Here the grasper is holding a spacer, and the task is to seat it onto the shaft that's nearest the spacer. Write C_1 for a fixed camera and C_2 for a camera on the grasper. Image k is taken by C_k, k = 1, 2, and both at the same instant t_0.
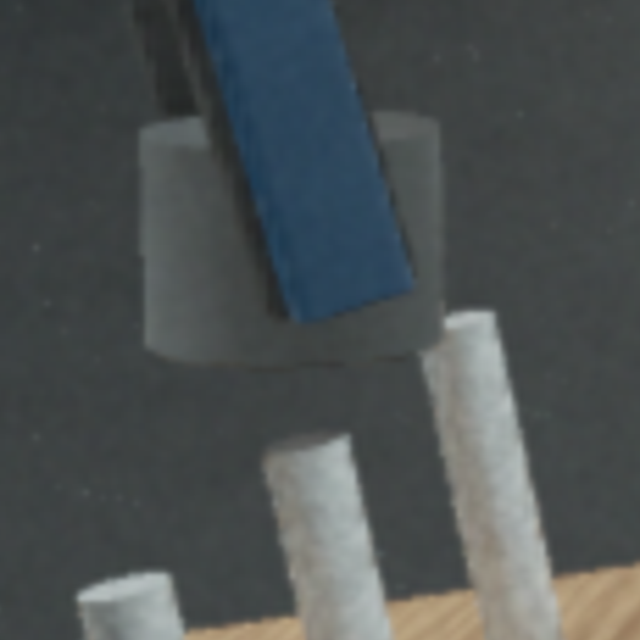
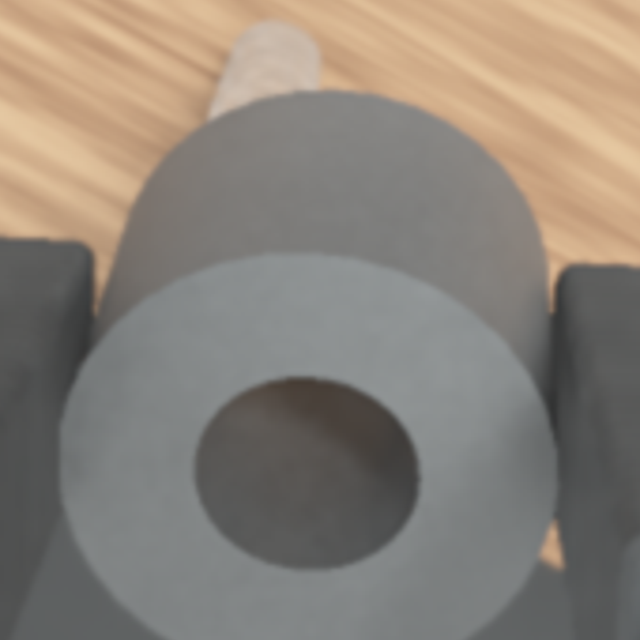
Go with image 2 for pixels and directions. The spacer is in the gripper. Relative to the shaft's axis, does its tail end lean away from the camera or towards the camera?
Away
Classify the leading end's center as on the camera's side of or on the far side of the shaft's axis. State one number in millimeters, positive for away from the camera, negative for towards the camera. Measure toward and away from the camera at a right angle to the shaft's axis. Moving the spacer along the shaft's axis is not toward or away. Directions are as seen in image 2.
1.2
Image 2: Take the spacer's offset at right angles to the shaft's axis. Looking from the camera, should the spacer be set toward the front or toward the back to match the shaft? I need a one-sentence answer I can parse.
It should be set toward the front.
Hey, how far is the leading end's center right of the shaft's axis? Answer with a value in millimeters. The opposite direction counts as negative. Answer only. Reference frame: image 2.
6.6
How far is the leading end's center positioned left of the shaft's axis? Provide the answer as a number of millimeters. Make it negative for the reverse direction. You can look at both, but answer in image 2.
-6.6
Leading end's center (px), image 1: [295, 344]
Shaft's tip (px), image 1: [303, 442]
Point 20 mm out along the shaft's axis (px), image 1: [254, 224]
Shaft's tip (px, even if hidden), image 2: [240, 208]
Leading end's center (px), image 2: [333, 283]
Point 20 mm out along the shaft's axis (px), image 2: [214, 320]
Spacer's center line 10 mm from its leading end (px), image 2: [320, 375]
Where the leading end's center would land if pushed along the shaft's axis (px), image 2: [337, 242]
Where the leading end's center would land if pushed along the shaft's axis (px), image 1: [314, 427]
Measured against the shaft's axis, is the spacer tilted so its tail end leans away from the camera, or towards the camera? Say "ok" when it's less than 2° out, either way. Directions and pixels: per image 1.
ok
